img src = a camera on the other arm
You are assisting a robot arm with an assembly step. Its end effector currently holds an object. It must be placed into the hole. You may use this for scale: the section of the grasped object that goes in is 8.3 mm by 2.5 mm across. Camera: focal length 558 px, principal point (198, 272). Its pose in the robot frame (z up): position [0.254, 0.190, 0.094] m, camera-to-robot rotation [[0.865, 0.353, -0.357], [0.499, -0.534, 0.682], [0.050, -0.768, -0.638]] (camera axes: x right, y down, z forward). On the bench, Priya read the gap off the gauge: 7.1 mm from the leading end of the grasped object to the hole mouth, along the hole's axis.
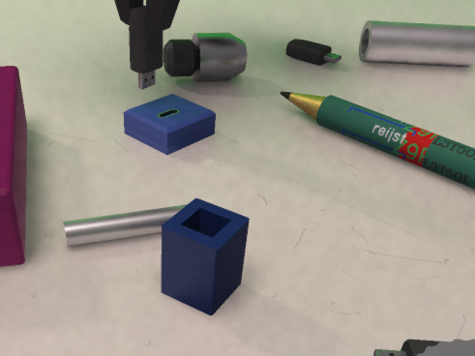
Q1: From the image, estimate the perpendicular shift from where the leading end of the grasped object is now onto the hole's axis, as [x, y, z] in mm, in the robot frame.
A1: [11.2, -2.2, 0.0]
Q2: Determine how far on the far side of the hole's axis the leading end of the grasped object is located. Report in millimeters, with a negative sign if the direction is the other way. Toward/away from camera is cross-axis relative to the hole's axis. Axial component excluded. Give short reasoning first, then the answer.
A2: Lower end at (146, 86), hole at (168, 113)
Gap along the axis ≈ 7.1 mm
Pushed straight in, it lands at (147, 104)
Its miss has a component of 8.7 px to the far side
Scale that way ≈ 1.08 px/mm
Offset = 8.7 / 1.08 = 8.1 mm
Answer: 8.1
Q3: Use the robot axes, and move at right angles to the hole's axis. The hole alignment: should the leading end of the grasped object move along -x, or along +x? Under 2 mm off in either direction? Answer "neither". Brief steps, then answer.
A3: Move right ≈ 8.1 mm, along [0.84, 0.55, 0.00]
Move to the far side ≈ -8.0 mm, along [-0.55, 0.84, 0.00]
x: 8.1 × 0.84 + -8.0 × -0.55 = 11.2 mm
Answer: +x
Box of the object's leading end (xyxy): [138, 83, 155, 89]
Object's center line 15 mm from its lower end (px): (146, 45)
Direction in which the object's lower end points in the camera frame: [-0.05, 0.77, 0.64]
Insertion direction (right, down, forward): [-0.05, 0.77, 0.64]
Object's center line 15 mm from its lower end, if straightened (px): (146, 45)
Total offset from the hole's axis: 11.4 mm
